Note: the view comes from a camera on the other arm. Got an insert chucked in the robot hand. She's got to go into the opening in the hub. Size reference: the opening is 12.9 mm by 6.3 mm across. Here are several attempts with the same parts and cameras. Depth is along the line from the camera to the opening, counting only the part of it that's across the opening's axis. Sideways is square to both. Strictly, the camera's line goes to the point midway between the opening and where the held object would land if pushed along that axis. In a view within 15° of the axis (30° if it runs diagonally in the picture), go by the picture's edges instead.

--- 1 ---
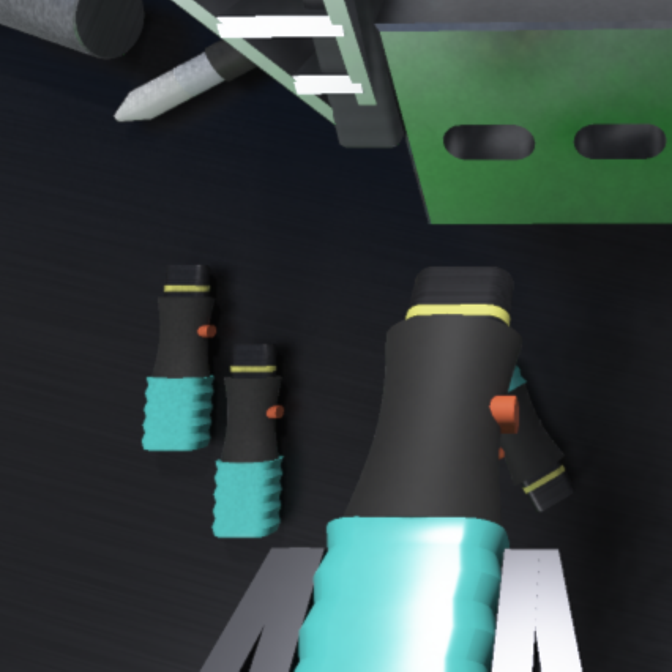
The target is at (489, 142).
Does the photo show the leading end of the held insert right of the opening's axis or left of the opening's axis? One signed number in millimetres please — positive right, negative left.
0.0
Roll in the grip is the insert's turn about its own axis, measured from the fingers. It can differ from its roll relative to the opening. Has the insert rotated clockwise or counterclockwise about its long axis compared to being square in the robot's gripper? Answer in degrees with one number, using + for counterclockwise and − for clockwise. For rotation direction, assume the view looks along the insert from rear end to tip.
0
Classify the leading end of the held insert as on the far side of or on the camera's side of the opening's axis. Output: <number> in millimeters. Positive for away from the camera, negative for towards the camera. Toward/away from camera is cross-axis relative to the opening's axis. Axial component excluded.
0.0
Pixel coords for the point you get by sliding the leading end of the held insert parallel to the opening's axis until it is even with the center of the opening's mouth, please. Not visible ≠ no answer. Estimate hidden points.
(489, 142)
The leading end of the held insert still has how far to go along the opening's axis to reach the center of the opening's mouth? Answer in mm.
24.7 mm

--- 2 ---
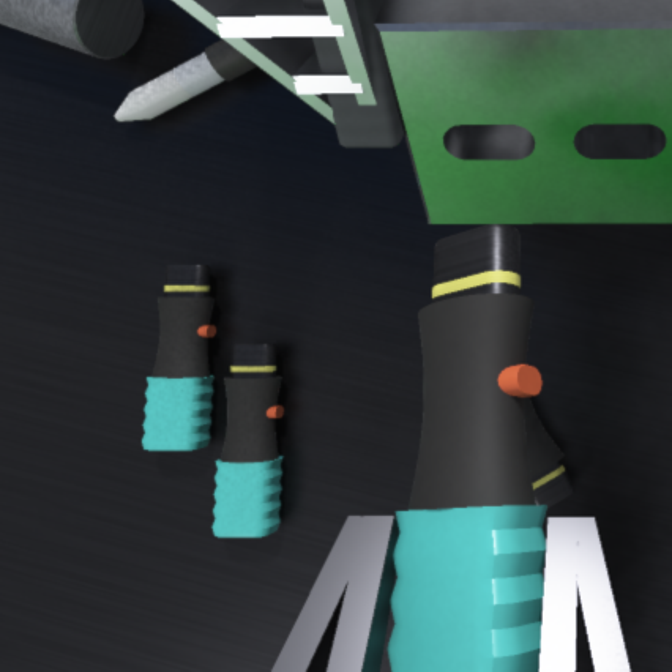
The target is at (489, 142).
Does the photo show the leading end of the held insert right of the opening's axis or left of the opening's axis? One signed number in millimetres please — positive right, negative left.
0.5
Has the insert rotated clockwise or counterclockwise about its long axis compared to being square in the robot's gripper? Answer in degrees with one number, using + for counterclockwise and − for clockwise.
31
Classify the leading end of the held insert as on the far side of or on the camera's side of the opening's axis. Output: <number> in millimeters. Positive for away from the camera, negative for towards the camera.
-3.4
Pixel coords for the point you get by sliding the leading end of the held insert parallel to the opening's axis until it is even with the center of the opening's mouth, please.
(496, 124)
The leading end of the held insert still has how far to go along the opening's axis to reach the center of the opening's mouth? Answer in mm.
21.2 mm

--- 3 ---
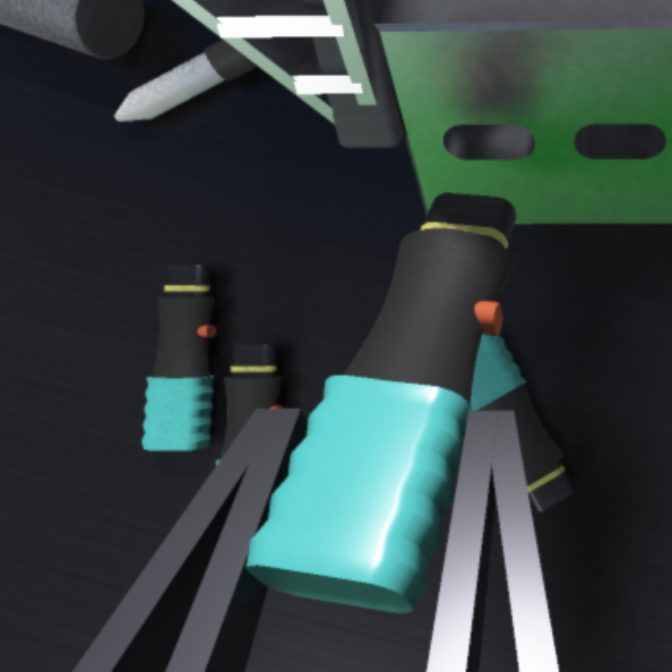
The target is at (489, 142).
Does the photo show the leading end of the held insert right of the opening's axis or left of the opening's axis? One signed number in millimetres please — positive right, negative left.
-0.3
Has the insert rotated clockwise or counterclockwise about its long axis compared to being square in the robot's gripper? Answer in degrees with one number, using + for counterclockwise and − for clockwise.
1
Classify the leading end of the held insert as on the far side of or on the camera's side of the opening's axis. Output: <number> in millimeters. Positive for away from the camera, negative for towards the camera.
2.2
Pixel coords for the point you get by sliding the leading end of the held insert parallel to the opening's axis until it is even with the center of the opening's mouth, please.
(484, 153)
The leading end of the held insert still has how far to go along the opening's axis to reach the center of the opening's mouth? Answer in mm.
10.8 mm

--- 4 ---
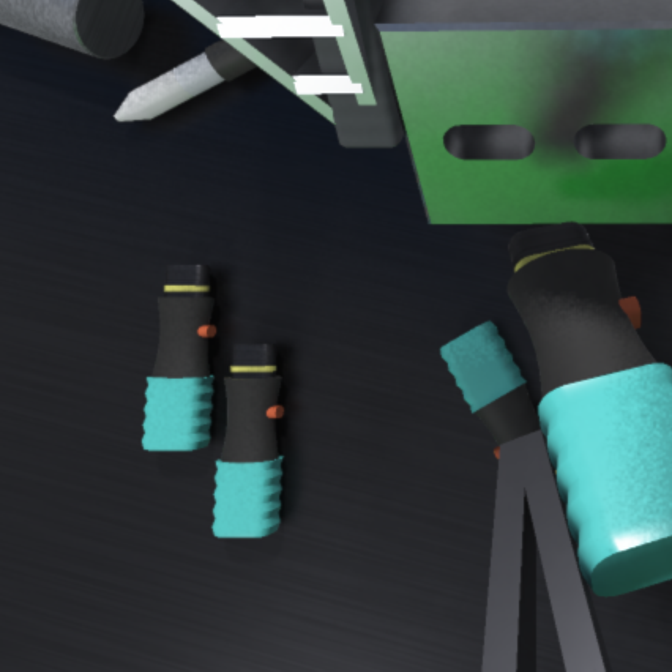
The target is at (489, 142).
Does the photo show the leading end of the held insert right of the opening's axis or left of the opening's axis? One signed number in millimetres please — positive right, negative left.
9.6
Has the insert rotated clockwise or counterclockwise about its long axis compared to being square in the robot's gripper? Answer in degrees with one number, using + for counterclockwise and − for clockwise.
-9
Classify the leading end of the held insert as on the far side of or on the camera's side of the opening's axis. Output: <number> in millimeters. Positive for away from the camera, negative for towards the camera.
7.8
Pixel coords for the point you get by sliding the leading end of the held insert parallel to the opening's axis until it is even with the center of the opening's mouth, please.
(550, 192)
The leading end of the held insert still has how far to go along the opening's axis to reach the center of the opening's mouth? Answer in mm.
9.6 mm

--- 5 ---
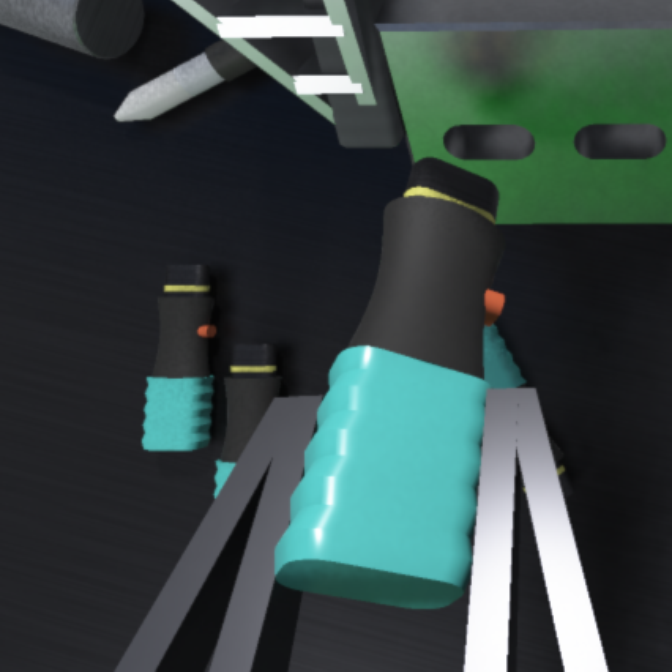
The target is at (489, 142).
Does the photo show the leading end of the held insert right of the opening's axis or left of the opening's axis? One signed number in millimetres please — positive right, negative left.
-3.2
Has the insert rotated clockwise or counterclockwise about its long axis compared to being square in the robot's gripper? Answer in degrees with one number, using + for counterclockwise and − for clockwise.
-31
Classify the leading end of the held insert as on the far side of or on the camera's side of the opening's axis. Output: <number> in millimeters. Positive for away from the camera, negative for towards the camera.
-2.6
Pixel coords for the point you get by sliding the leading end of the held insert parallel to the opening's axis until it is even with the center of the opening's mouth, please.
(468, 123)
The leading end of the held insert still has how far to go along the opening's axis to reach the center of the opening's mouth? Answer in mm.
11.6 mm

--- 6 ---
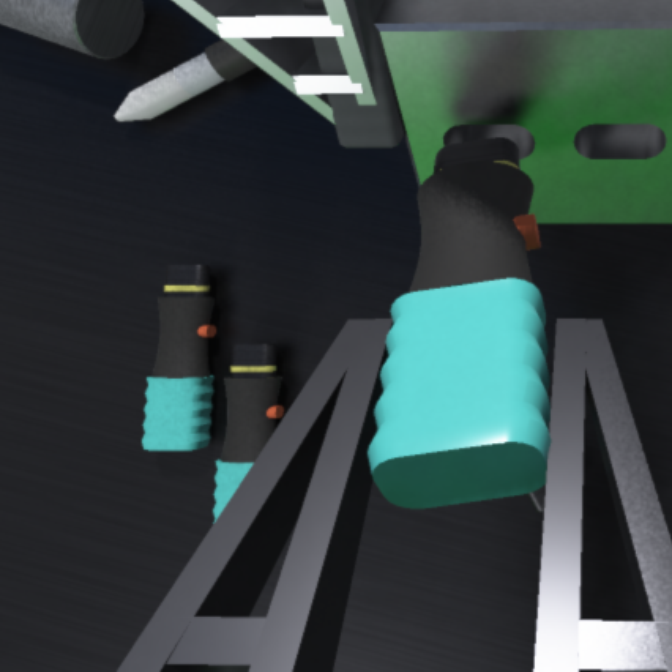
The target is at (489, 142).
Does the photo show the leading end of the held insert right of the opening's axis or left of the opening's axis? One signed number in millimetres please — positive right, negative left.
-1.2
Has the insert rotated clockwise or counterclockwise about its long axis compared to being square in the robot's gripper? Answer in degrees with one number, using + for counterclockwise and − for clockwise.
5
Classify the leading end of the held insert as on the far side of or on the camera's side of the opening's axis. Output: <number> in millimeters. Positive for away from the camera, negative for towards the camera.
-1.1
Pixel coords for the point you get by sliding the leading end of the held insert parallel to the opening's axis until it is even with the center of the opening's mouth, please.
(481, 135)
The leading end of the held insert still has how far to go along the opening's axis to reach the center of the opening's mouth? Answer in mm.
4.2 mm

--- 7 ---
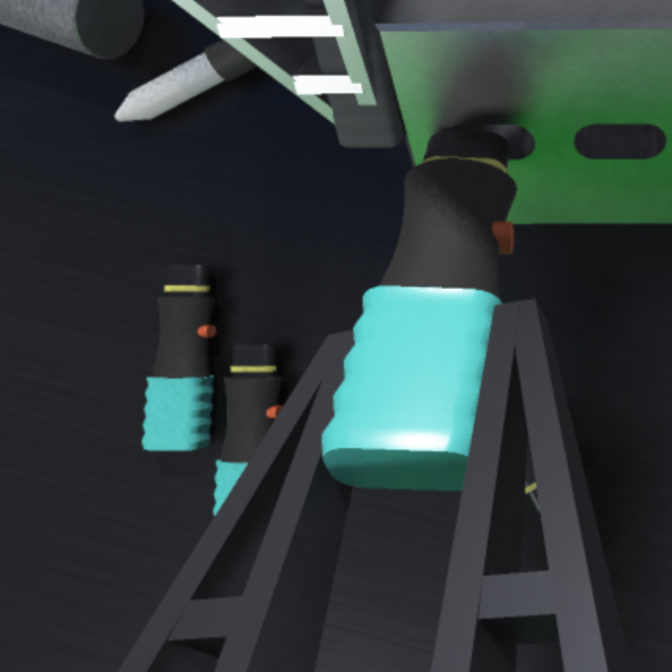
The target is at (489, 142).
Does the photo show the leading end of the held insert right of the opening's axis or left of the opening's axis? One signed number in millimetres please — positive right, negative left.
-2.6
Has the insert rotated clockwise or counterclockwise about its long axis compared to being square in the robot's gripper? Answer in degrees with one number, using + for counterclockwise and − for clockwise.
-19
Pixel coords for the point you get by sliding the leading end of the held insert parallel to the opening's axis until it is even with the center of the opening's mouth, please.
(470, 141)
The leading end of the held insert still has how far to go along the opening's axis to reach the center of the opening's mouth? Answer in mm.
0.5 mm

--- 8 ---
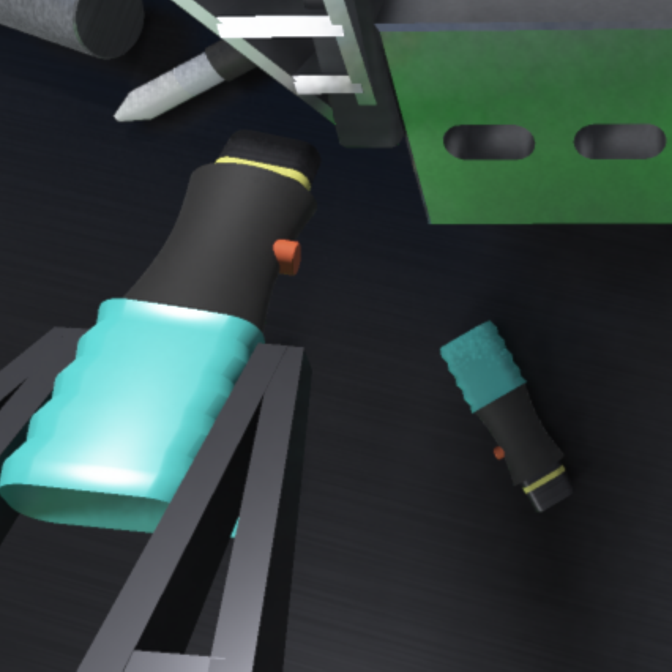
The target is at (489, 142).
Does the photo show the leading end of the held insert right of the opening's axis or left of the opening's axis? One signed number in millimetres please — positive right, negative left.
-25.6
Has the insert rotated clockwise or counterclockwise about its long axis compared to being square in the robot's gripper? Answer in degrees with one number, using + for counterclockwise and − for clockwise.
-12
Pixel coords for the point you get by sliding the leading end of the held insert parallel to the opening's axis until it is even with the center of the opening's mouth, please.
(291, 120)
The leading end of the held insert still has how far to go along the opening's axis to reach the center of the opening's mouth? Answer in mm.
6.0 mm
